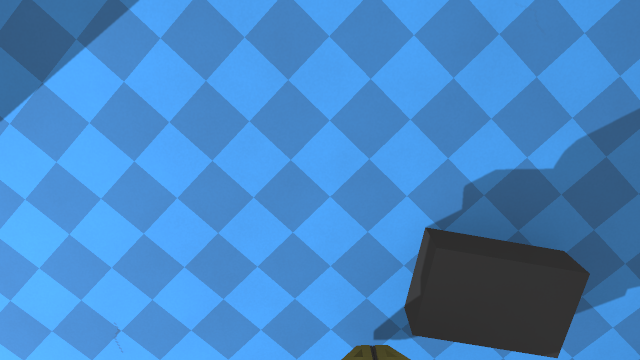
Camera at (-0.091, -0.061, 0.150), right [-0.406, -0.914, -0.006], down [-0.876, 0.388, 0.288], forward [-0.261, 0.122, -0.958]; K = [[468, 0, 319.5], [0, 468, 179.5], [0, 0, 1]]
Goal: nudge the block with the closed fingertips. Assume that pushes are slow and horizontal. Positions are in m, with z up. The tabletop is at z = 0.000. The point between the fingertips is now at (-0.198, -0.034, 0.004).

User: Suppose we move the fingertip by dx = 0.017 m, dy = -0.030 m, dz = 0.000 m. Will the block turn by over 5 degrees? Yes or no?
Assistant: Yes

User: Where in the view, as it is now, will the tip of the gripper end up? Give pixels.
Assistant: (435, 282)
